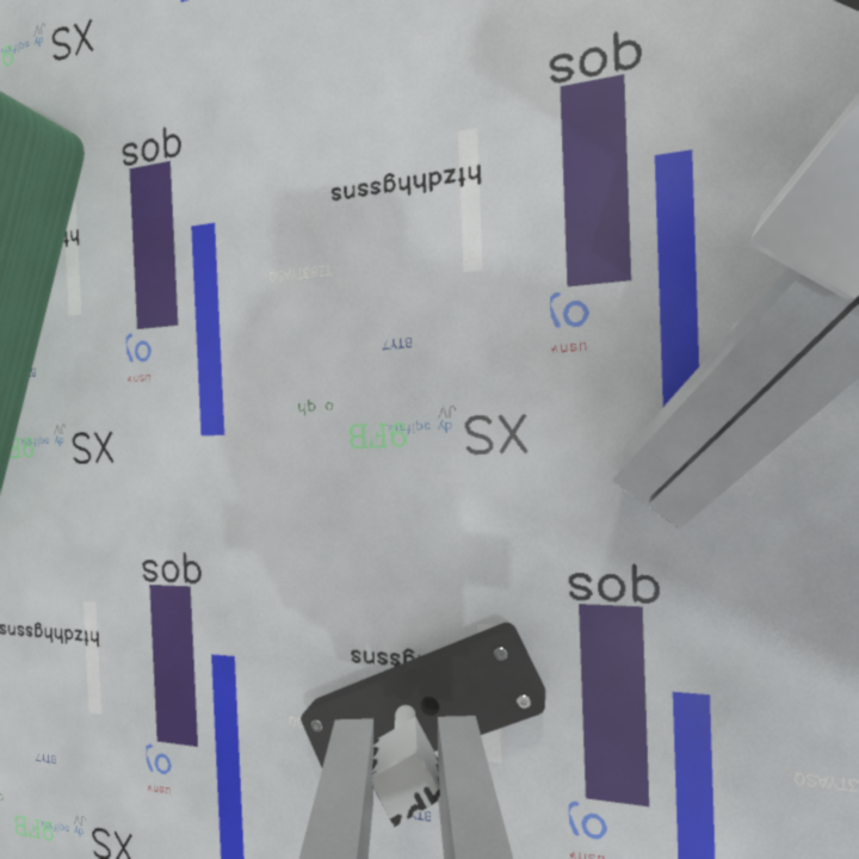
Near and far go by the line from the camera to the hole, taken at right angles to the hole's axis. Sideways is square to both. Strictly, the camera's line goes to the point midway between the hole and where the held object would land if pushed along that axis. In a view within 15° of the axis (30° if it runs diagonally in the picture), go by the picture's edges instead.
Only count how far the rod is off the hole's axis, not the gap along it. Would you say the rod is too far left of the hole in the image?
Yes
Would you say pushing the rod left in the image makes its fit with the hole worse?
Yes
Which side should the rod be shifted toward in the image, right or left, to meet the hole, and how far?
Right, 5 mm
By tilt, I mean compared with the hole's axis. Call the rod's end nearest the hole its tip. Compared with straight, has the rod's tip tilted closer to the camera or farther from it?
Farther from the camera.
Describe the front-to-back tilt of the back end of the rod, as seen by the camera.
Leaning toward the camera
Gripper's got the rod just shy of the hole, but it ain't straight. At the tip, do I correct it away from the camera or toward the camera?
Toward
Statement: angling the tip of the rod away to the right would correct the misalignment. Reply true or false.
true
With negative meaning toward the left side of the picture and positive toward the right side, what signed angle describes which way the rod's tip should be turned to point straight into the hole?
+13°
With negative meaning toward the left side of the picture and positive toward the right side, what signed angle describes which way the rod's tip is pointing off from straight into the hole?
-13°
